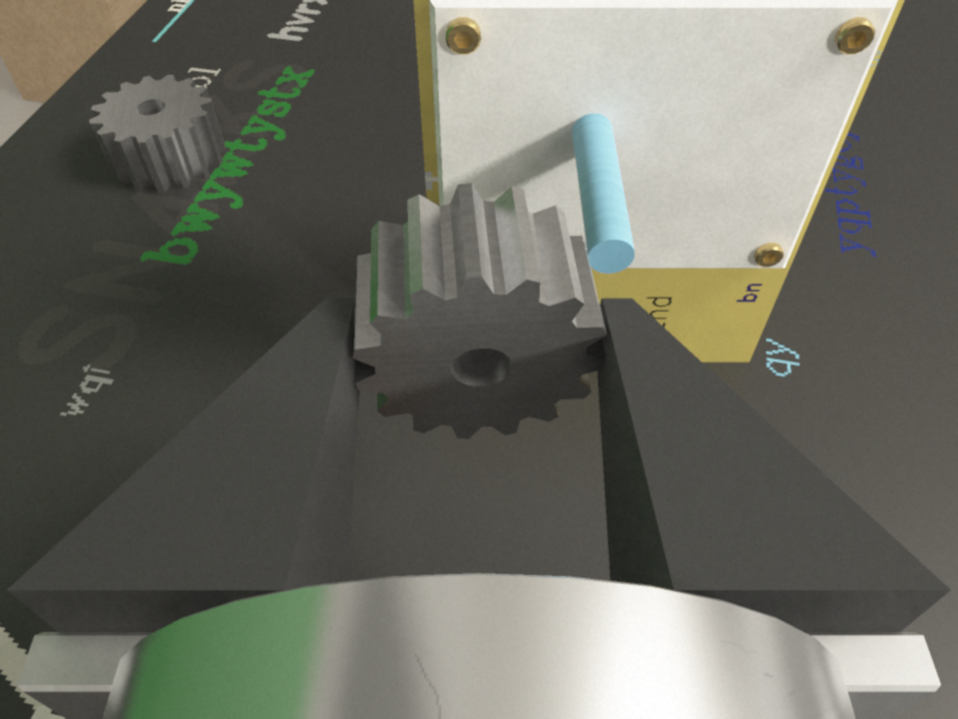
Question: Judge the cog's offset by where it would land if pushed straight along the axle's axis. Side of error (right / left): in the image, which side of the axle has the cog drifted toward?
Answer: Left

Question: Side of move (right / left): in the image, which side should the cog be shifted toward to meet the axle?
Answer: Right

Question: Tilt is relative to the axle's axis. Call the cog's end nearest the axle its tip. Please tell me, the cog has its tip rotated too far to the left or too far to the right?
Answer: Too far to the left.

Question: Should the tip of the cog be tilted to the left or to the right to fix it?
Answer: The tip should be tilted to the right.

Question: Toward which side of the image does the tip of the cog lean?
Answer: Left
